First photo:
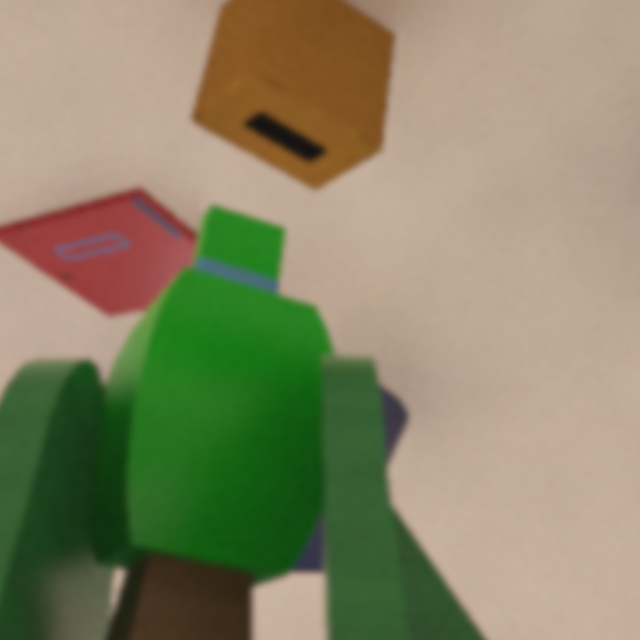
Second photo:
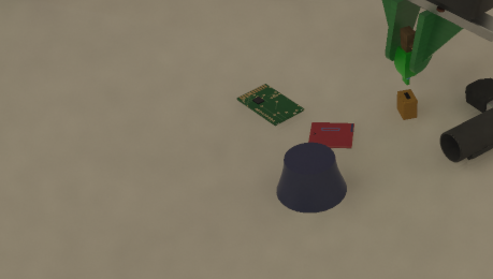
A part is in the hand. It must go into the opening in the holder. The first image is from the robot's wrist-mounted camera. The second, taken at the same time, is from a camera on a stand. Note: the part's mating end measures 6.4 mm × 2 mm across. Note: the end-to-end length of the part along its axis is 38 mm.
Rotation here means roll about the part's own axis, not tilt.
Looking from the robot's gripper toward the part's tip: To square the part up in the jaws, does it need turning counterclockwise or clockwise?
counterclockwise
